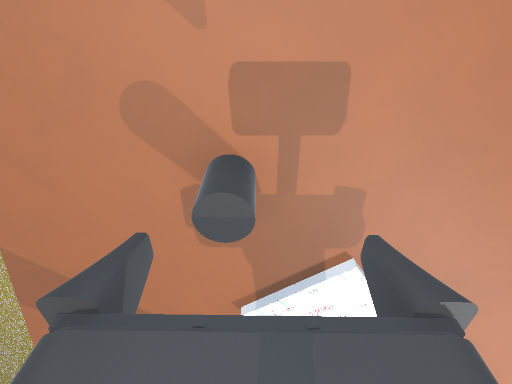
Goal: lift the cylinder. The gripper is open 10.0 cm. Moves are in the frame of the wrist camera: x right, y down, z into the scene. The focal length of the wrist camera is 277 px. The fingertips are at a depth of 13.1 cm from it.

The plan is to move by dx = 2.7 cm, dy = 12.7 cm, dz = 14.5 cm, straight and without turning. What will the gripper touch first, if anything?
Nothing

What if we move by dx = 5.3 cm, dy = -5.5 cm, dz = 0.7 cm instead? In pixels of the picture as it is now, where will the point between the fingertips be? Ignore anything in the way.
(362, 133)

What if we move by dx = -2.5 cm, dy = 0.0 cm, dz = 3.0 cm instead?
(213, 235)

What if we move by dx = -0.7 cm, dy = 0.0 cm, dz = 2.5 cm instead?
(243, 237)

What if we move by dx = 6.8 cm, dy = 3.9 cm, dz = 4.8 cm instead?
(361, 291)

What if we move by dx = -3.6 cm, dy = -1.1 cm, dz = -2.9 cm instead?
(158, 232)

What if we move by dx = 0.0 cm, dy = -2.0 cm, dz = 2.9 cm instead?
(256, 200)

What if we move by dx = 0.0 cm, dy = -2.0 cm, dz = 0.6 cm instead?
(256, 203)

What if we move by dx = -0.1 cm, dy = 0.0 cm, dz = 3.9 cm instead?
(255, 233)
